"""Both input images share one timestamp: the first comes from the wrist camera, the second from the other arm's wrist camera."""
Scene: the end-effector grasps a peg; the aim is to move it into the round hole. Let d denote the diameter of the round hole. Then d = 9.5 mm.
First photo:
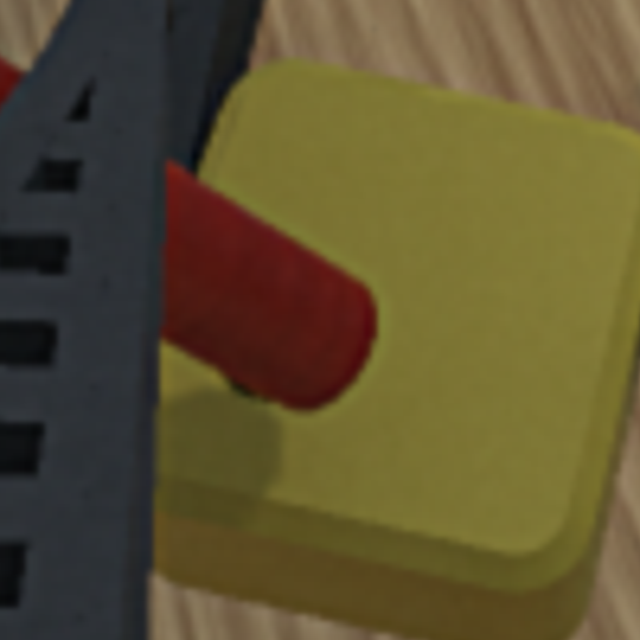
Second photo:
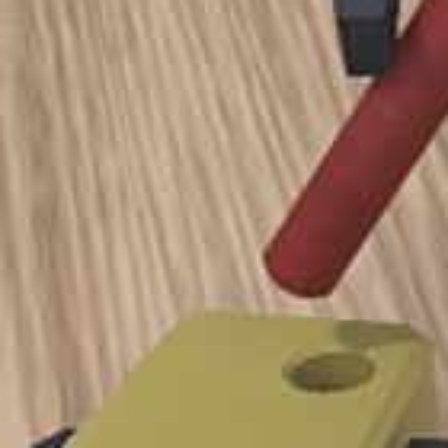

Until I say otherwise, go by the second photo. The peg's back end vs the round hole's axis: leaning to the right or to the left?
right

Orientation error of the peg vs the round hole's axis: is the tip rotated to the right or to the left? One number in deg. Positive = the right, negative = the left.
-33

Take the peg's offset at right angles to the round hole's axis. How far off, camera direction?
5.6 mm too far from the camera.

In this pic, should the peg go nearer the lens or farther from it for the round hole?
Nearer

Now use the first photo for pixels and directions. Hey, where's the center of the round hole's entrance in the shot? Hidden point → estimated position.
(280, 328)

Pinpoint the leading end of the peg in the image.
(331, 348)

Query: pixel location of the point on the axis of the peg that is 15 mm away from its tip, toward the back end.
(179, 259)

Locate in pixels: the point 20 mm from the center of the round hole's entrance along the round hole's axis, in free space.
(255, 192)

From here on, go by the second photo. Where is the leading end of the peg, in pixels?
(293, 279)

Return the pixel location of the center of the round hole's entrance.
(332, 366)

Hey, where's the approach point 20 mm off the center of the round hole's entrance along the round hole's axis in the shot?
(319, 202)

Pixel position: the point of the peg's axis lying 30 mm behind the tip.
(431, 65)

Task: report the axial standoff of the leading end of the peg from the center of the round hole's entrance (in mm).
8.5 mm

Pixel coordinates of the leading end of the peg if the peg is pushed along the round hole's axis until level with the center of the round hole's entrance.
(299, 346)

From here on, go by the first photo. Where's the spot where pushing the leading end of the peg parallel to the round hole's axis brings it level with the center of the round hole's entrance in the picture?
(340, 401)
